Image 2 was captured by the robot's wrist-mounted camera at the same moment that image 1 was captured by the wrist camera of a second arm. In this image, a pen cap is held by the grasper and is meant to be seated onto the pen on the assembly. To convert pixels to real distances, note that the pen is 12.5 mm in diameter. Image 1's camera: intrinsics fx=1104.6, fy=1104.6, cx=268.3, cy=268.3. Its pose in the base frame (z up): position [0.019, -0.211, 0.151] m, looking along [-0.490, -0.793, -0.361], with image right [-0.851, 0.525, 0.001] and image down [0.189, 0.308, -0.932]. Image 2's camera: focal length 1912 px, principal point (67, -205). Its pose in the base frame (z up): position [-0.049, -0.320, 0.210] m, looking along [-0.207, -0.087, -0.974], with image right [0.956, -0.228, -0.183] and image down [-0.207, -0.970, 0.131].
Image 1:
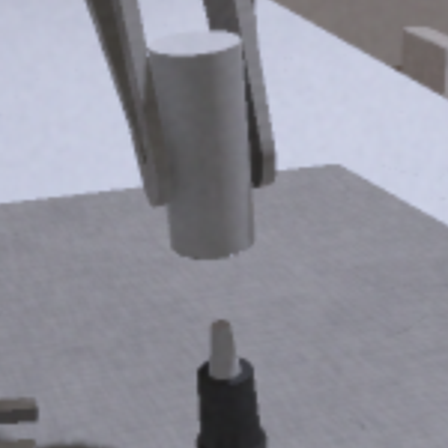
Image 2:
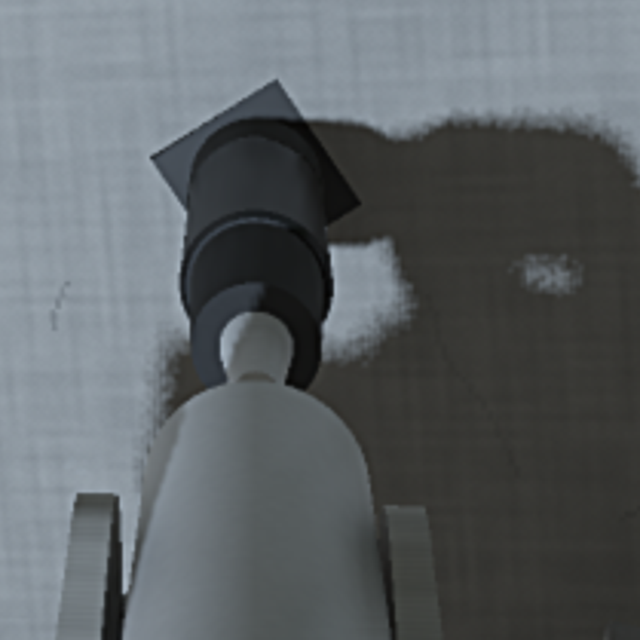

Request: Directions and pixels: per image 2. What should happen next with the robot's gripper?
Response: It's lined up and straight, so slide it straight on.
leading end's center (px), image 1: (213, 242)
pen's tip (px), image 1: (220, 324)
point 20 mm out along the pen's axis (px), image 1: (211, 230)
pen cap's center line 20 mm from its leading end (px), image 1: (203, 140)
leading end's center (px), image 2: (256, 488)
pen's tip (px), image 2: (256, 394)
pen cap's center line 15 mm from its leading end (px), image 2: (256, 590)
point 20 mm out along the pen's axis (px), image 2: (256, 503)
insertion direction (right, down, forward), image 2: [0.10, -0.07, 0.99]
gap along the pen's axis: 17.6 mm
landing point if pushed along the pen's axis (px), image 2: (256, 394)
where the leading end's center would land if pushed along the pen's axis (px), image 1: (220, 324)
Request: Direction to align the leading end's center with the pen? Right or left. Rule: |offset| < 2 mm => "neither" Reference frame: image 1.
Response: neither
